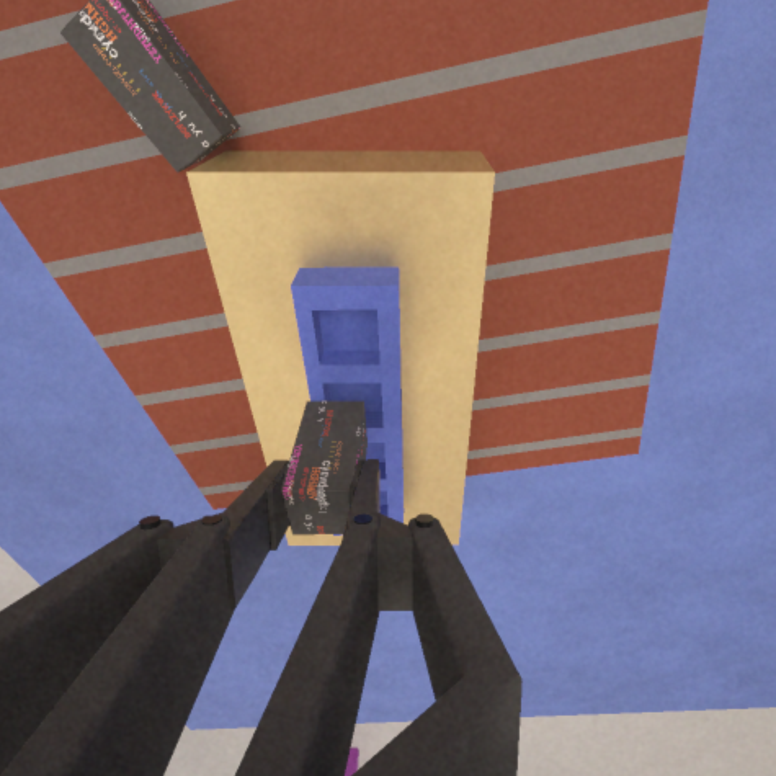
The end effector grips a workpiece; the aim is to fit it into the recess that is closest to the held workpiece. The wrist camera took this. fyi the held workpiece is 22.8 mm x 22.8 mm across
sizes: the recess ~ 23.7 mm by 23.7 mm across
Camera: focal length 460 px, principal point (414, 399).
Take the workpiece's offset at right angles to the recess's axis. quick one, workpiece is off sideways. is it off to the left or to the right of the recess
to the left

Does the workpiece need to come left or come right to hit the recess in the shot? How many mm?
Right, 5.2 mm

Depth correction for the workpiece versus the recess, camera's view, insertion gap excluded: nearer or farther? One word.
nearer

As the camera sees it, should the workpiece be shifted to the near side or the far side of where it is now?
the near side
